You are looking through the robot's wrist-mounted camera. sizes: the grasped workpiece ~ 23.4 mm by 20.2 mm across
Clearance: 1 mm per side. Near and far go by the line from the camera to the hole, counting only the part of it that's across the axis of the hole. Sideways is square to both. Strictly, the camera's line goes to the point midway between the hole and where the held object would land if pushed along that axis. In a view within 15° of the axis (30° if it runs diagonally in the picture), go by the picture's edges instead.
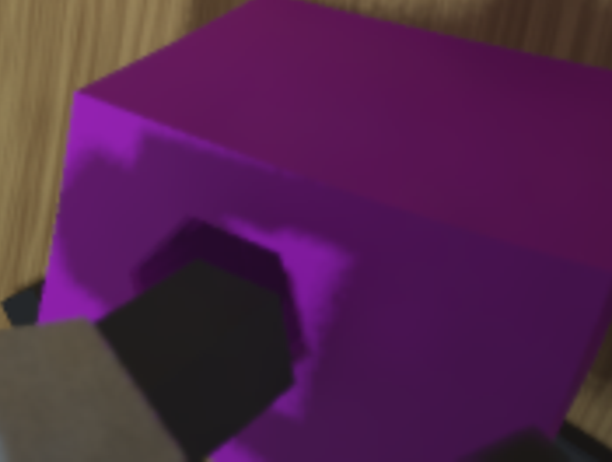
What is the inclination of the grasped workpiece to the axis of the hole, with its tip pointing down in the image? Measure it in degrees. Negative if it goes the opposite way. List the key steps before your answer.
Tip at [215, 346]
10 mm back along its center line: [165, 381]
If it were straight, that would be at [165, 386]
The difference has a component of 3.7 px up in the image
At about 8.13 px/mm, that's 3.7 / 8.13 = 0.5 mm
Its back end leans asin(0.5 / 10) = 3° that way, so its tip points down in the image
So: 3
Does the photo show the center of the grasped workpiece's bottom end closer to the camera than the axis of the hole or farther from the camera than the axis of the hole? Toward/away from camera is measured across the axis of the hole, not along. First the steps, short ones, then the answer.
Tip at [215, 346], hole at [213, 310]
Gap along the axis ≈ 5.6 mm
Pushed straight in, it lands at [240, 324]
Its miss has a component of 12.3 px closer to the camera
Scale that way ≈ 6.18 px/mm
Offset = 12.3 / 6.18 = 2.0 mm
So: Closer
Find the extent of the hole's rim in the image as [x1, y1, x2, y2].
[136, 224, 296, 392]
